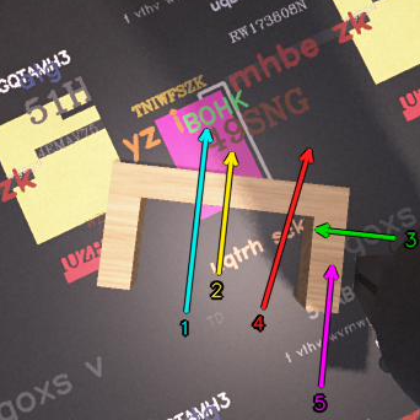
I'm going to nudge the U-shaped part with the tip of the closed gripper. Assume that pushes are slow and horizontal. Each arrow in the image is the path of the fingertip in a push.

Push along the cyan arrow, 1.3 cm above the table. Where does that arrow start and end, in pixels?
From (186, 311) to (206, 130)

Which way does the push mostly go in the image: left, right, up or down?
up

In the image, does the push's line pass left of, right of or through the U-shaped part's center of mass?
Left of it

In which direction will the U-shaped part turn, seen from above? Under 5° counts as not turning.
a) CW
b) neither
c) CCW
a
